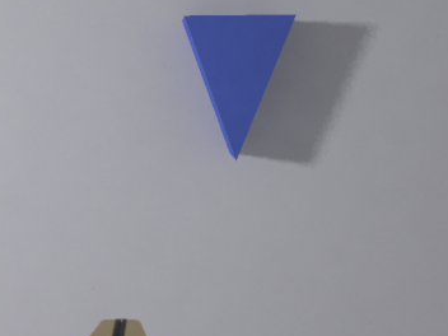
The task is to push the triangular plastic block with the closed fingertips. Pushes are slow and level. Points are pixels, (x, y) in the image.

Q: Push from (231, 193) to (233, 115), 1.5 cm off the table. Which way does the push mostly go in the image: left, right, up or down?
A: up

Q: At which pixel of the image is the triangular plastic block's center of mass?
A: (235, 65)

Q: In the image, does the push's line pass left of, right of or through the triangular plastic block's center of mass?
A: Through it

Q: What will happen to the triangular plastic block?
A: It slides along with almost no turn.
